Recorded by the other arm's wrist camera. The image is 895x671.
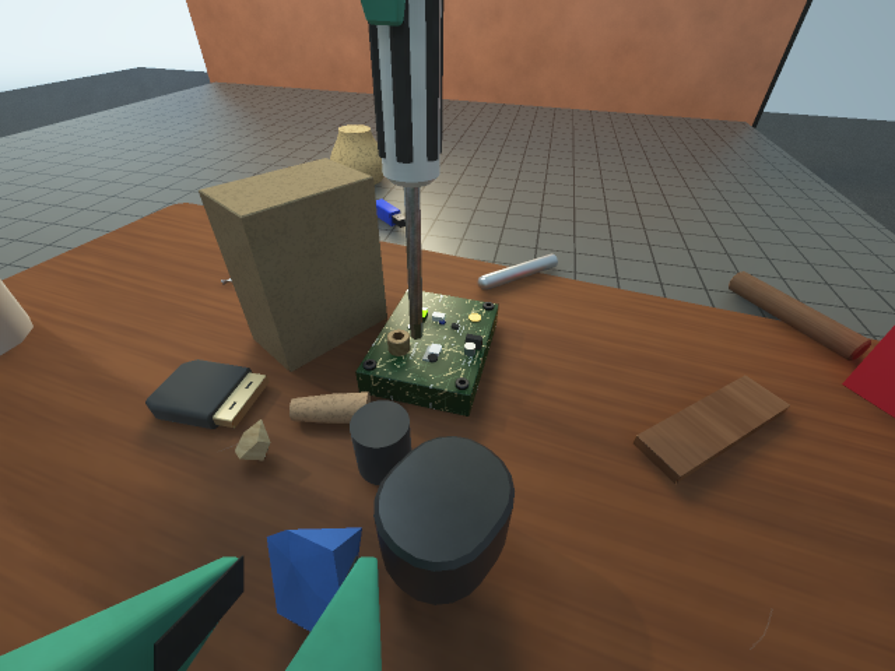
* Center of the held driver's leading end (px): [416, 336]
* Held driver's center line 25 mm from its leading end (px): [415, 294]
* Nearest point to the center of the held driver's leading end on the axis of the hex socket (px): [398, 333]
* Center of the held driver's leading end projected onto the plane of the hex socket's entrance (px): [416, 338]
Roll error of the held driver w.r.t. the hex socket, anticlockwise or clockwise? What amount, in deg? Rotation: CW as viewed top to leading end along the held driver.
Can't tell exactly from this view: somewhere between 6° clockwise and 35° anticlockwise. I'd look again from closer, or from another side.
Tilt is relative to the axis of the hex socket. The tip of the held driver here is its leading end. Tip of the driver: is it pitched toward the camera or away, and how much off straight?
Toward, 2°
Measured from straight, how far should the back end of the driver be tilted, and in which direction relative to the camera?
2°, toward the camera
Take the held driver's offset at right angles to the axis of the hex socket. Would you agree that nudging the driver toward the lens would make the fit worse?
Yes
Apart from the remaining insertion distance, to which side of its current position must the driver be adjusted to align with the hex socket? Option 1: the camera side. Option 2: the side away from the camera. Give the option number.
2
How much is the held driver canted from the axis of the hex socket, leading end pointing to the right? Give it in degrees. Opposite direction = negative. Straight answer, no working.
-1
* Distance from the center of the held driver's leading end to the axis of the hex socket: 10 mm
